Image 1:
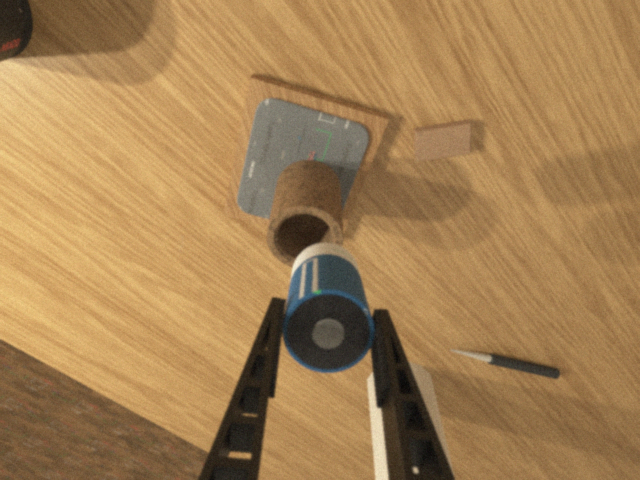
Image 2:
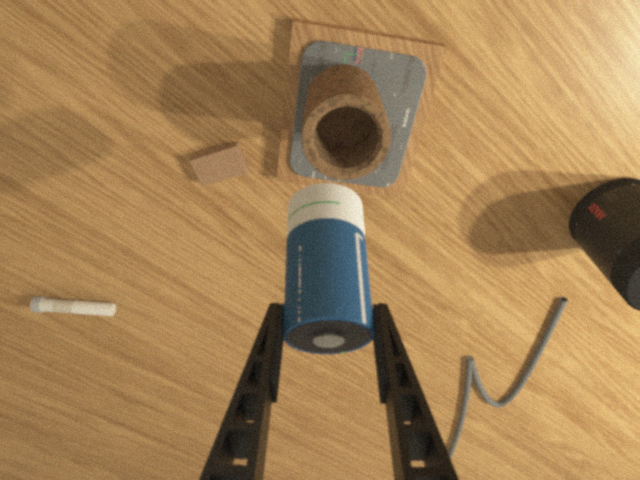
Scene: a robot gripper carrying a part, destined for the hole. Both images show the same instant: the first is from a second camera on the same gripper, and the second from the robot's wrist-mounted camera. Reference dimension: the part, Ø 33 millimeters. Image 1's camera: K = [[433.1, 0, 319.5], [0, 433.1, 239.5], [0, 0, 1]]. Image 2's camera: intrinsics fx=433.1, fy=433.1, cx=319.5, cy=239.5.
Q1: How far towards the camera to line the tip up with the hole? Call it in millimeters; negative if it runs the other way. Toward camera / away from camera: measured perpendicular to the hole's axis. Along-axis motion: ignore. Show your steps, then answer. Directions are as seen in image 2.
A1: Image 2: tip at (324, 208), hole at (346, 140)
Image 1: tip at (325, 274), hole at (304, 239)
Let g be the gap along the axis, d the offset away from image 2's camera, and s the offset to the right in image 2
s ≈ -11.4 mm
In image 2 it looks 28.3 mm out along the axis: 0.37 g + 0.93 d + 0.06 s = 28.3
In image 1 it looks 16.5 mm out along the axis: 0.57 g - 0.82 d = 16.5
Solving: g = 46.9 mm, d = 12.5 mm
Answer: 12.5
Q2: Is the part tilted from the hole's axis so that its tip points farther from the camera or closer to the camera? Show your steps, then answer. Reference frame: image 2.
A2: If it were straight, the part would be seen about 31° from end-on
It's seen about 50° from end-on
Its tail end leans 50 - 31 = 19° farther from the camera, so its tip points closer to the camera
Answer: closer
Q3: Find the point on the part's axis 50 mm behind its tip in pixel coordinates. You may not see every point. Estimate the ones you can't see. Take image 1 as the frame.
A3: (327, 319)
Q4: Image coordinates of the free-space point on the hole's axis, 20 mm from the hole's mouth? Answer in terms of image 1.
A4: (303, 260)
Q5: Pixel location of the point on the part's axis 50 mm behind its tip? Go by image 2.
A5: (327, 310)
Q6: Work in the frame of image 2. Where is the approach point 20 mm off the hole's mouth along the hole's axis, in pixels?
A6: (347, 156)
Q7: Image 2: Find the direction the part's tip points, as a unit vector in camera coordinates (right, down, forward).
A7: [-0.02, -0.81, 0.59]
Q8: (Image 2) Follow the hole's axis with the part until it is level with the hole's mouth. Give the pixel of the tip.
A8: (325, 163)
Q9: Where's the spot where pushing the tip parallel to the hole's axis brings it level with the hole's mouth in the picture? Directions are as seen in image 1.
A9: (325, 223)
